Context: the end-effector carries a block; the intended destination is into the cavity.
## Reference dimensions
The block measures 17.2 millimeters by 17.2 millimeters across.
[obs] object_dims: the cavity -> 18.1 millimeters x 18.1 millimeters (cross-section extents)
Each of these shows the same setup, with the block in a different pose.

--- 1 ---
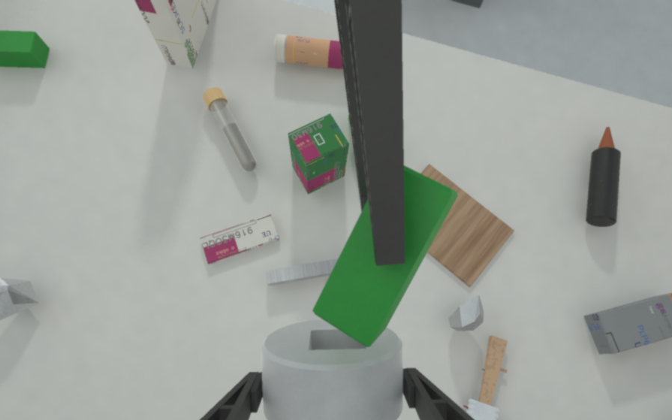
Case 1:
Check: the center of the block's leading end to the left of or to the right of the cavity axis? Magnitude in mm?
3.0 mm right

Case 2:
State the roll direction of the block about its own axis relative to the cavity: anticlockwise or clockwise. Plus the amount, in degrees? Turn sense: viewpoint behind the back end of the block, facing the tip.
21° clockwise

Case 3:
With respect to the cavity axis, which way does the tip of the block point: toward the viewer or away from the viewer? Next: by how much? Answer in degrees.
7° away

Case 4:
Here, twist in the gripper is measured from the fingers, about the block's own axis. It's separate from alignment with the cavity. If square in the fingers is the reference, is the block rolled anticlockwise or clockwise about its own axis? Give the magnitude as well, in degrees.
19° clockwise

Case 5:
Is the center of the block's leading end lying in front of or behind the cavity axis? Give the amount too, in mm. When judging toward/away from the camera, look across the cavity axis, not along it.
16.7 mm in front

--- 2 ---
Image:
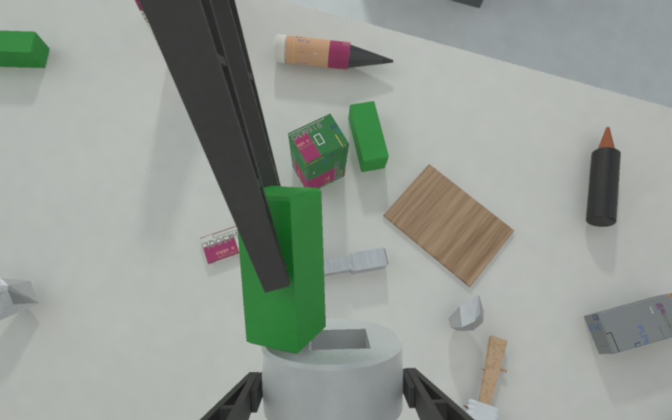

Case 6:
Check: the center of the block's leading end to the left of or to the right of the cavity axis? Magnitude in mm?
15.6 mm left

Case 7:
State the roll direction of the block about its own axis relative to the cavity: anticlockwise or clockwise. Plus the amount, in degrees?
26° clockwise

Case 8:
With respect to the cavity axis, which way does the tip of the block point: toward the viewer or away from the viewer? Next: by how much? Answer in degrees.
9° away

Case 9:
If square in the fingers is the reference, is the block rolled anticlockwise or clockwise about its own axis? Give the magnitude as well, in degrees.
26° clockwise

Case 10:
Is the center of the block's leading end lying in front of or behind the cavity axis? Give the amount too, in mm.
4.0 mm in front

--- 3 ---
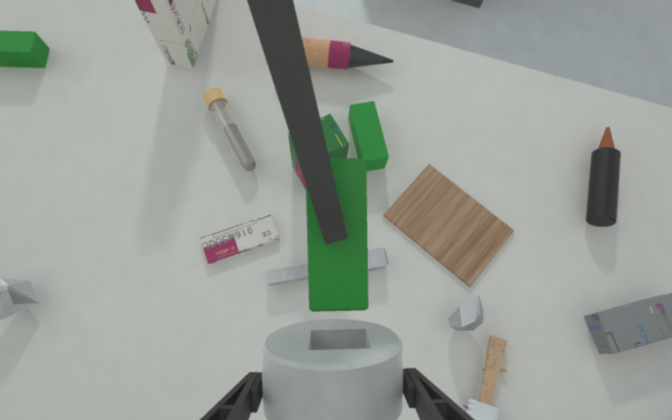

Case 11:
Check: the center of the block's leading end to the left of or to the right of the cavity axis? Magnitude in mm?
0.0 mm

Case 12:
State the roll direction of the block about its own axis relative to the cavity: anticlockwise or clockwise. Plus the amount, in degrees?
0°

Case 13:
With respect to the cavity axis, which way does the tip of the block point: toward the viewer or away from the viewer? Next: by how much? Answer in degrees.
0°

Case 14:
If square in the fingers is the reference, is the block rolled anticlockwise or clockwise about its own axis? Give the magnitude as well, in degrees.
0°

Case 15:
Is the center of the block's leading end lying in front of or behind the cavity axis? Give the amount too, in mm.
0.0 mm

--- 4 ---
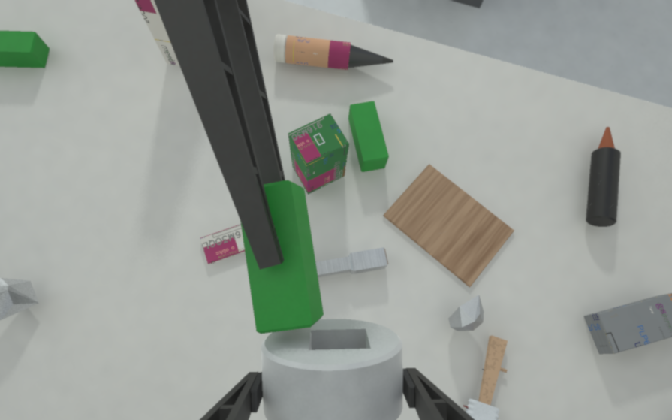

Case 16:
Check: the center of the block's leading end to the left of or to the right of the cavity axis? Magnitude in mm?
14.4 mm left

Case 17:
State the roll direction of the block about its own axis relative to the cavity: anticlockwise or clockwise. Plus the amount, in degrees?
10° clockwise

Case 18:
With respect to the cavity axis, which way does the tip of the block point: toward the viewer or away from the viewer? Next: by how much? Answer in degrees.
9° toward

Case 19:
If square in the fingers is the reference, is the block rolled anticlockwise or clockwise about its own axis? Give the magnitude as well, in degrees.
2° clockwise

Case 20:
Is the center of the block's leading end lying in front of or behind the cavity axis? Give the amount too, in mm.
1.9 mm behind

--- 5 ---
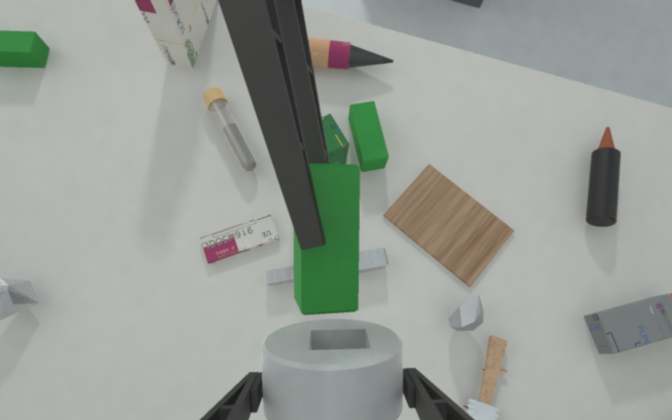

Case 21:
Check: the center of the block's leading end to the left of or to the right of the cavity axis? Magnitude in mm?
4.2 mm left

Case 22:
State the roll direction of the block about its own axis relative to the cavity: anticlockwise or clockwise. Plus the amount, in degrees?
12° anticlockwise

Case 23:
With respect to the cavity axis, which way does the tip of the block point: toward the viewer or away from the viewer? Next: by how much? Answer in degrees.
2° away

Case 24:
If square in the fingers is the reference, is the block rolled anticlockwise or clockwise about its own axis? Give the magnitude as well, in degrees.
23° anticlockwise

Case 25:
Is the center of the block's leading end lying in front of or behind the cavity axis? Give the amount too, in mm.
2.3 mm behind

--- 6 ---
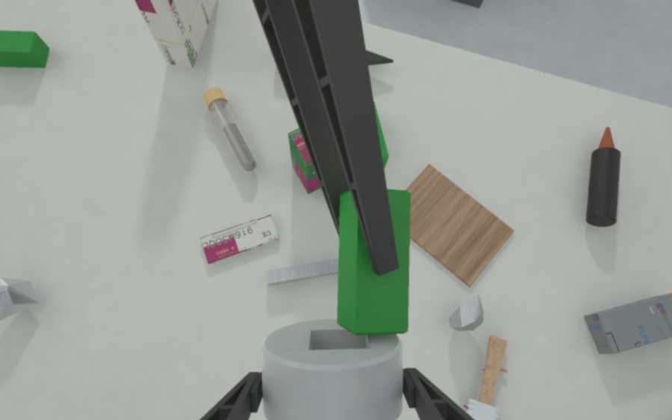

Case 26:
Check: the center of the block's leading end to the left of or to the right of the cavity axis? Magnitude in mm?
10.1 mm right

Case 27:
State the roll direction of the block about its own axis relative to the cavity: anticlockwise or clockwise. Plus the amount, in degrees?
17° anticlockwise

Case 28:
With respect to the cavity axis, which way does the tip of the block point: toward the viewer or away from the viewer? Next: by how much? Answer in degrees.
8° toward

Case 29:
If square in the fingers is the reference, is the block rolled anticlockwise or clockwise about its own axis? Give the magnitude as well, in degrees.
1° clockwise

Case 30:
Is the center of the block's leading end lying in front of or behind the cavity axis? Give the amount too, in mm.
3.3 mm behind

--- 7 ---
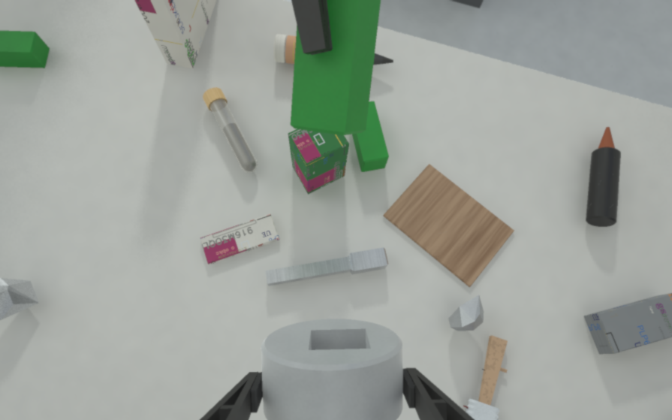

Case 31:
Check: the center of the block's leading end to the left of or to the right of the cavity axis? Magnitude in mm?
1.7 mm left

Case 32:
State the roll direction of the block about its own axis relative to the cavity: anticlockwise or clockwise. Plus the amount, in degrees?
24° clockwise

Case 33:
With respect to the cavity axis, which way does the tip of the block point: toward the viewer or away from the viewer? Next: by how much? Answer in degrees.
13° away

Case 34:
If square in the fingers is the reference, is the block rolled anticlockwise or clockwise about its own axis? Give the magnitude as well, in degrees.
0°

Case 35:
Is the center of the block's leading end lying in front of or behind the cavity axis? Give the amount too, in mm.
0.9 mm behind

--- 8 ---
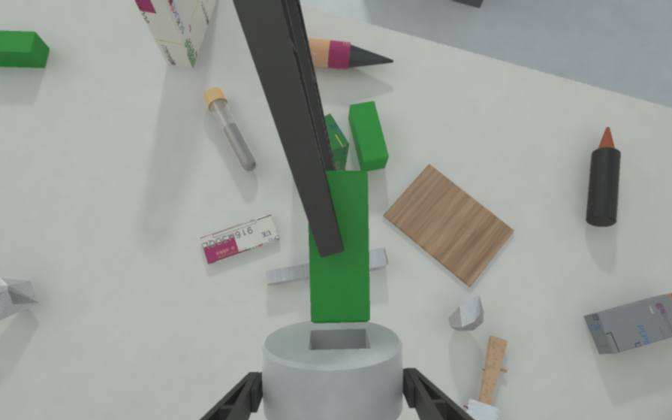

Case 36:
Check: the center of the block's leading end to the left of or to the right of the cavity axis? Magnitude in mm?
0.4 mm right

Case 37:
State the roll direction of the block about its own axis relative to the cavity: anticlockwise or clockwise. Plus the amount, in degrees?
0°

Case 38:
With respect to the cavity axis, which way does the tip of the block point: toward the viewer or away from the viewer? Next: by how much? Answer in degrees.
0°

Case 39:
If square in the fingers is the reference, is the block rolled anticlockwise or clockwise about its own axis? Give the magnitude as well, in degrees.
7° anticlockwise

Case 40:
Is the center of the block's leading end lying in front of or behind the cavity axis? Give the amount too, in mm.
0.0 mm
